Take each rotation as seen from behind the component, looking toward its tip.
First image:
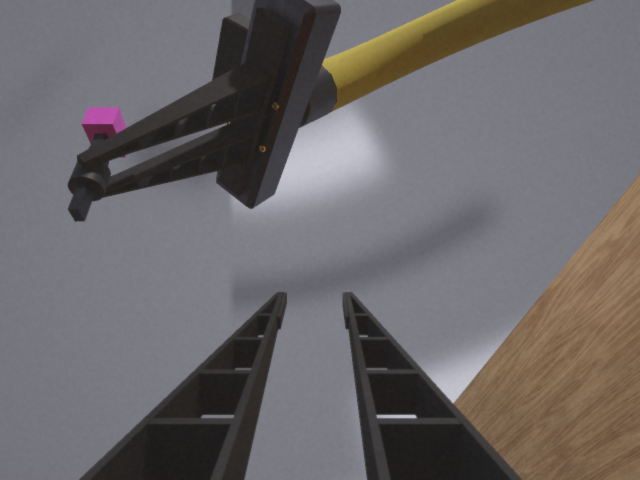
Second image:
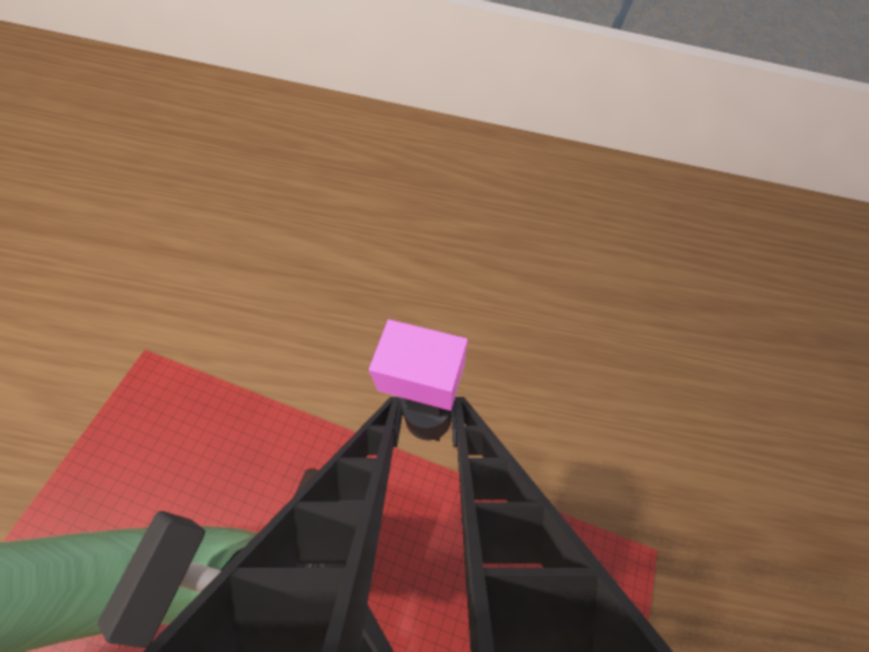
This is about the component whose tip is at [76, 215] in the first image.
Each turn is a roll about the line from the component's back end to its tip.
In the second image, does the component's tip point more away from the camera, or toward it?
away

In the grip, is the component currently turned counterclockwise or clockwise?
clockwise

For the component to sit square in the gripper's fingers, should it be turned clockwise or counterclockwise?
counterclockwise
